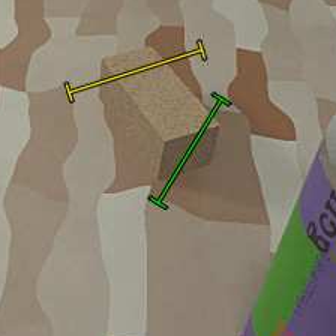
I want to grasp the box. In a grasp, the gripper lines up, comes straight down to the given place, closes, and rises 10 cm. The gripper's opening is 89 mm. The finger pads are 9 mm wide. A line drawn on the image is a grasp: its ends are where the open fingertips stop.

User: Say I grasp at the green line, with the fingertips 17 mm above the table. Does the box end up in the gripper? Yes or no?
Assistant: No
